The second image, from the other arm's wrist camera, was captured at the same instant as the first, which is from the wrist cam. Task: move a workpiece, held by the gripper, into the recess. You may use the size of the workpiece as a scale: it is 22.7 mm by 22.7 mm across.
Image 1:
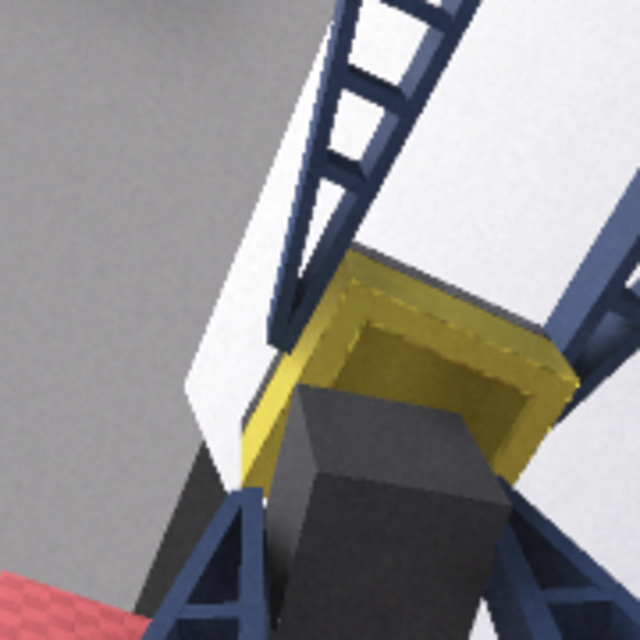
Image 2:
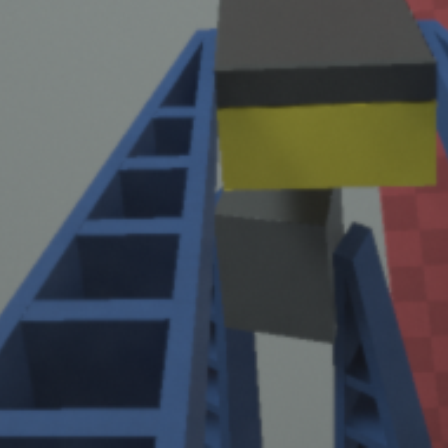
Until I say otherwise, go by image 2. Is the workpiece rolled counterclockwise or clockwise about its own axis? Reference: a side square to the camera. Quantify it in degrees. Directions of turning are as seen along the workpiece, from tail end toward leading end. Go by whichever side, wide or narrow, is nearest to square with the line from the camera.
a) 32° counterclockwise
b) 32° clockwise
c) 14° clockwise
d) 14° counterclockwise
d

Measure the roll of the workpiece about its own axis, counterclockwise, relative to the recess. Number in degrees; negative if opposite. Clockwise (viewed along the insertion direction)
13

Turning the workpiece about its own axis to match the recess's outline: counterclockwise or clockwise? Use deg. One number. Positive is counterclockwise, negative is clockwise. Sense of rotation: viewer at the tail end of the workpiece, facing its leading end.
-13

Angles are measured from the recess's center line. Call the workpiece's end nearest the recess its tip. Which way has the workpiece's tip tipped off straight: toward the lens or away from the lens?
Away from the lens, by 3°.

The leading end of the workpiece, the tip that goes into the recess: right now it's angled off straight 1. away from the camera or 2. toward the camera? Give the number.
1

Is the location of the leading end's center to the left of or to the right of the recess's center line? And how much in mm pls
Left, 8.6 mm

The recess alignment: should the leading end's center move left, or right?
Right

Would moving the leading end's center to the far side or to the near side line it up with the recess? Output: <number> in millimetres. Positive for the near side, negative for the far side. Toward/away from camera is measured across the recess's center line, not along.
1.6

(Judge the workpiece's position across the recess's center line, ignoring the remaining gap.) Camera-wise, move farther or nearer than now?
Nearer

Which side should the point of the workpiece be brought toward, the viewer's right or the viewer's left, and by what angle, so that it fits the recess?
The viewer's right, 2°

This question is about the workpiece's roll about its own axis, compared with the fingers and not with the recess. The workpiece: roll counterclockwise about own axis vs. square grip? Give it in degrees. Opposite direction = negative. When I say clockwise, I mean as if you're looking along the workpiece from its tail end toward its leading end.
-16
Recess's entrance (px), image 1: (405, 437)
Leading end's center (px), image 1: (357, 472)
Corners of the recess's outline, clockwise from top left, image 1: (366, 324), (532, 398), (442, 543), (284, 475)
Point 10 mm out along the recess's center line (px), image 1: (415, 468)
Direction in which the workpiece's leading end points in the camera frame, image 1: [0.00, -0.31, 0.95]
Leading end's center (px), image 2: (279, 185)
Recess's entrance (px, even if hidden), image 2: (318, 128)
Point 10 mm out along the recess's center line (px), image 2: (320, 170)
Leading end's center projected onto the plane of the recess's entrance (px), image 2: (275, 123)
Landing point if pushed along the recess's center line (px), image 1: (348, 426)

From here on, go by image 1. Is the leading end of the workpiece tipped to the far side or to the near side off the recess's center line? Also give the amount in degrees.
Far side, 1°
